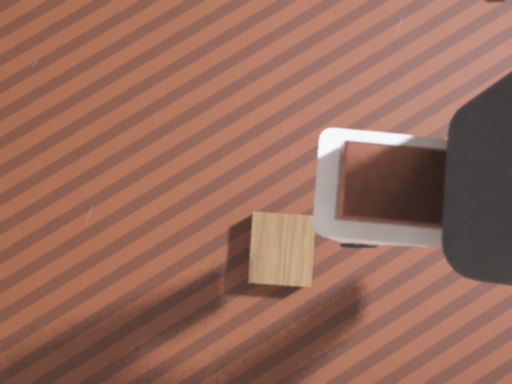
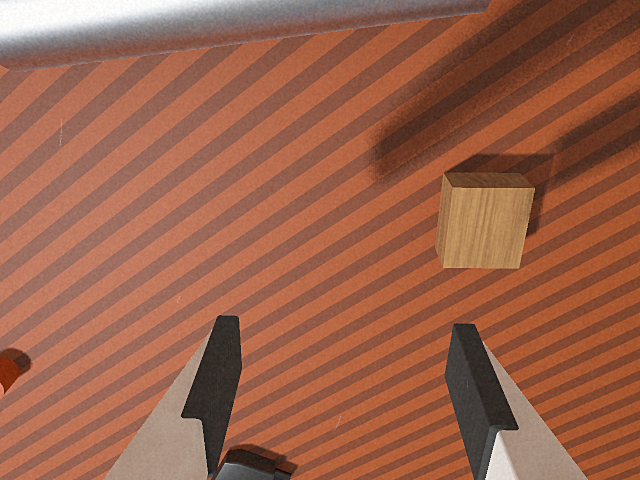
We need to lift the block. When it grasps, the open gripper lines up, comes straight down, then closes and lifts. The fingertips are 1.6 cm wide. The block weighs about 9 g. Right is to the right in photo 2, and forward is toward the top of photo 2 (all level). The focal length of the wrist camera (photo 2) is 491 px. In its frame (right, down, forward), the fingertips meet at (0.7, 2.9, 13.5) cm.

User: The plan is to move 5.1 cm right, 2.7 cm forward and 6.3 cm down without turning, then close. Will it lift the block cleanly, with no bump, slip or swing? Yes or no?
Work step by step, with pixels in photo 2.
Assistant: Open fingertips: (405, 174) and (562, 179)
Their height above the table: 0.8 cm
Way in: clear.
The fingers overlap it by 0.9 cm from their tips.
Width at the pads: 2.8 cm
Once gripped, the pads press on it head-on.
Weight: about 9 g
Center of mass: (481, 220), 1.4 cm horizontally from the middle of where it's gripped
The pads can hold that.
Answer: Yes
